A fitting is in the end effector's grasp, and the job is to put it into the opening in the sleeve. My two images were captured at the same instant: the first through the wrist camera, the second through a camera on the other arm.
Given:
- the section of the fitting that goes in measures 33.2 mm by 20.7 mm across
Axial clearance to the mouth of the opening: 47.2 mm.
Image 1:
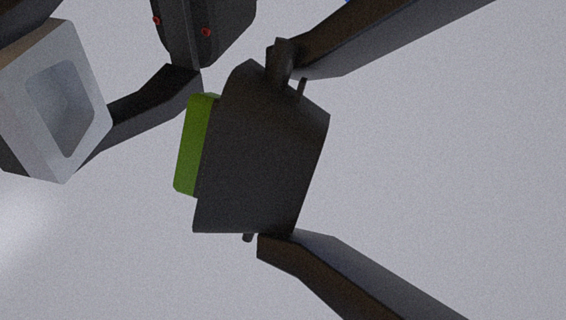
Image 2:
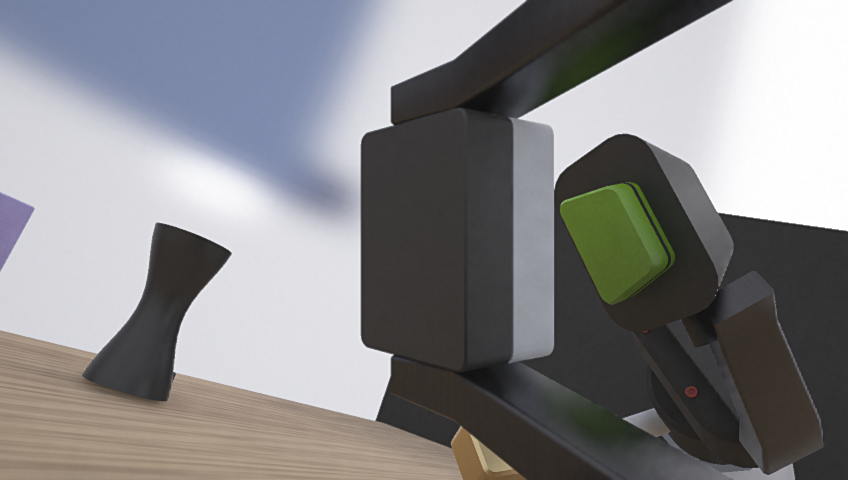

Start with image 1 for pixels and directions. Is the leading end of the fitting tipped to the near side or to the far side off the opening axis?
near side
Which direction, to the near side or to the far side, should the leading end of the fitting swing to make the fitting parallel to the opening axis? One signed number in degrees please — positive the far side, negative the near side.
6
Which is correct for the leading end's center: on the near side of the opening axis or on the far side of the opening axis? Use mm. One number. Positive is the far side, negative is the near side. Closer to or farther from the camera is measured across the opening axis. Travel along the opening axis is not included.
-2.0
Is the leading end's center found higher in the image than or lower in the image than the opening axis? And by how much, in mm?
lower, 1.6 mm
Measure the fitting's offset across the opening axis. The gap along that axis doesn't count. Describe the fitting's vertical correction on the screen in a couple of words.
Move it up
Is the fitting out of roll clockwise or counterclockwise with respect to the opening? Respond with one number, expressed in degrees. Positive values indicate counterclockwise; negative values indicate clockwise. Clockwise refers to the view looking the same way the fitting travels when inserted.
-24
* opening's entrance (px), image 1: [66, 106]
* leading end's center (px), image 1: [191, 134]
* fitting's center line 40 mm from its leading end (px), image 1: [311, 173]
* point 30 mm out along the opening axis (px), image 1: [146, 121]
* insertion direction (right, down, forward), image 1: [-0.97, -0.19, 0.15]
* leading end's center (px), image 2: [606, 241]
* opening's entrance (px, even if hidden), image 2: [492, 239]
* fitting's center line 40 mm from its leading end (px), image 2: [676, 220]
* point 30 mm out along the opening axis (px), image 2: [575, 239]
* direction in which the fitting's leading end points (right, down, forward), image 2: [-0.77, 0.17, -0.62]
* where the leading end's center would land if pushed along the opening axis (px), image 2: [484, 241]
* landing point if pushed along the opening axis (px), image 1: [61, 109]
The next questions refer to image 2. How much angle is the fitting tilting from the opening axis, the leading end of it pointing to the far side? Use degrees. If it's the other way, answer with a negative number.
-1
